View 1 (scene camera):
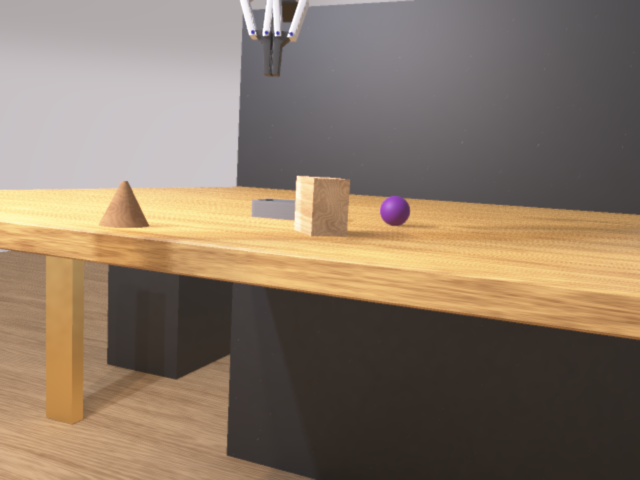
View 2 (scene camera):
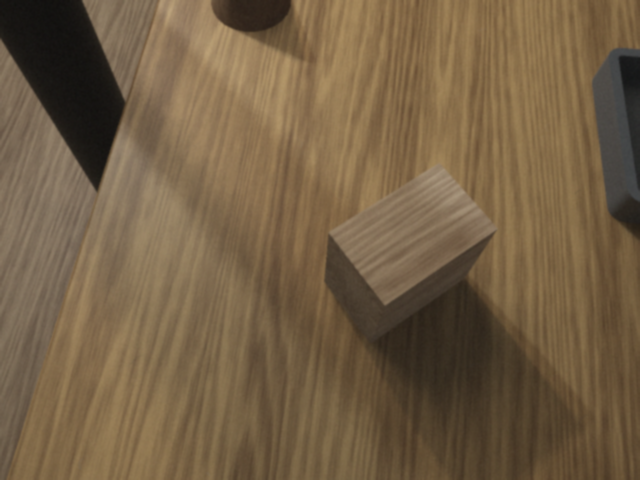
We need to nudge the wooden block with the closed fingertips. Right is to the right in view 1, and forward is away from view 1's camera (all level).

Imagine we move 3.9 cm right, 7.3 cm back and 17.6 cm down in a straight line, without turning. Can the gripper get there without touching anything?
No.
